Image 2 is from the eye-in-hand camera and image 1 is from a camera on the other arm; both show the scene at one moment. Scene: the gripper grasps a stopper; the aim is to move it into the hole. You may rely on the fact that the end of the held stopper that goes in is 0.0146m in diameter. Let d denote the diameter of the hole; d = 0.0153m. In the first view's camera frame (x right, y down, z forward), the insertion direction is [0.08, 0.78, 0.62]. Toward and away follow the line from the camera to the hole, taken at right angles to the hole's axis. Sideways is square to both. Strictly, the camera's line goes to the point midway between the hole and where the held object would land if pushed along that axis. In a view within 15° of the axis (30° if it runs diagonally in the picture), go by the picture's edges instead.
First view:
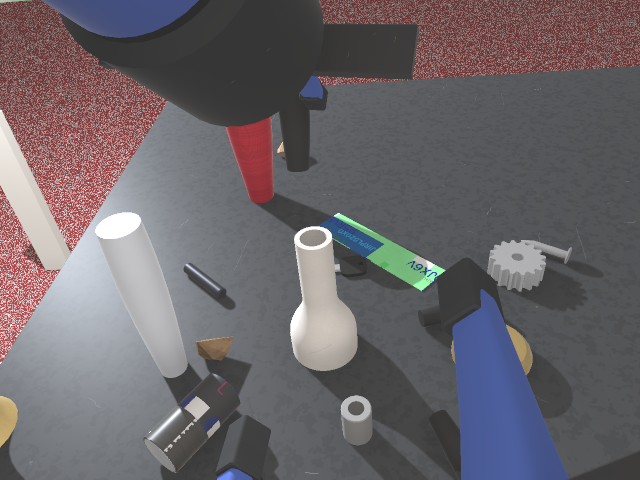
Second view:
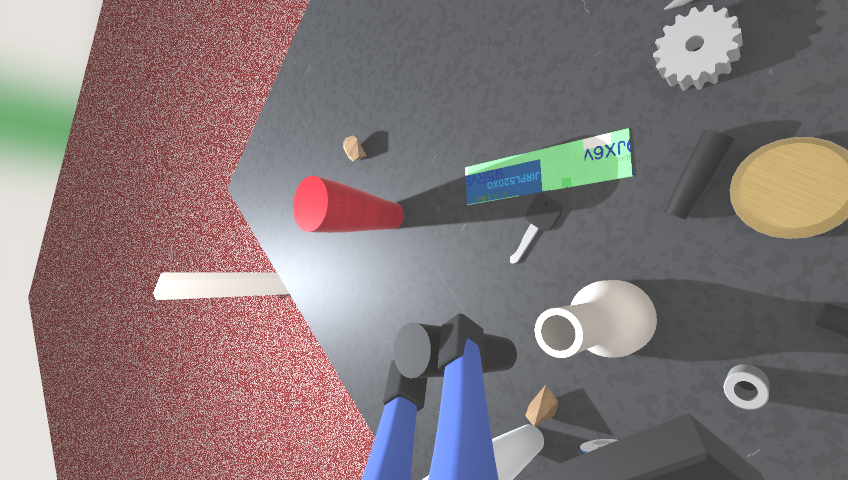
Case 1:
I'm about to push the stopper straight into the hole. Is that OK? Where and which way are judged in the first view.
No. Swing the stopper's back end 3° left and 11° towards the camera, pivoting on its tip. Shift the stopper 3.6 mm right. Then guide it straight in.
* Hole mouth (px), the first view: (313, 237)
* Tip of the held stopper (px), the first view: (298, 168)
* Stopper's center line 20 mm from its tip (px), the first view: (295, 129)
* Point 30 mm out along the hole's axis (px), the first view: (308, 192)
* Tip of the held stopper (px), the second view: (503, 353)
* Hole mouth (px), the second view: (557, 332)
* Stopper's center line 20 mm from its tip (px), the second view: (467, 352)
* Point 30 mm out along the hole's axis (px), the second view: (527, 341)
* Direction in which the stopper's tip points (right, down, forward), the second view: [0.72, 0.19, 0.67]
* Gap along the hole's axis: 45.2 mm
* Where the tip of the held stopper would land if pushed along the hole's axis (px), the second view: (552, 338)
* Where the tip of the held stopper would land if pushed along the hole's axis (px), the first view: (306, 238)
